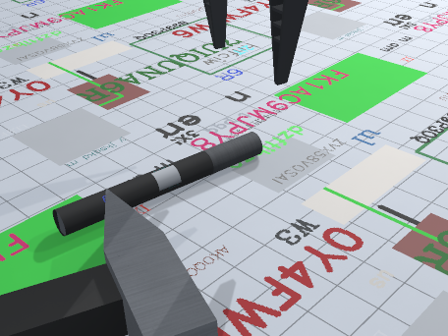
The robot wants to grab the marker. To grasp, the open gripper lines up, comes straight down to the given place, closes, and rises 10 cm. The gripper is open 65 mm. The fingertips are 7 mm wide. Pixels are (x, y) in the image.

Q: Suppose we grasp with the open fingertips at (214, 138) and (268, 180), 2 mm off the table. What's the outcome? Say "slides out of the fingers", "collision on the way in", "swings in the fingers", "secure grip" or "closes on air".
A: secure grip
